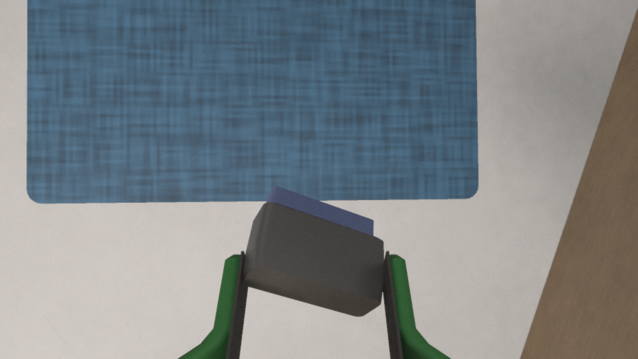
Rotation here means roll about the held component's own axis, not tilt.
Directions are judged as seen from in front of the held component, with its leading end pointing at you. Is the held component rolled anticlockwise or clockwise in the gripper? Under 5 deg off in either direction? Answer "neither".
anticlockwise

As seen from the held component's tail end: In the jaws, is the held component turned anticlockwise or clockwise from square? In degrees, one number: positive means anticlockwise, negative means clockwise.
-24

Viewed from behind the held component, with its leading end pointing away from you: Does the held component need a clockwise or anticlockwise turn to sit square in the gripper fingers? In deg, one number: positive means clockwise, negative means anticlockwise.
-24
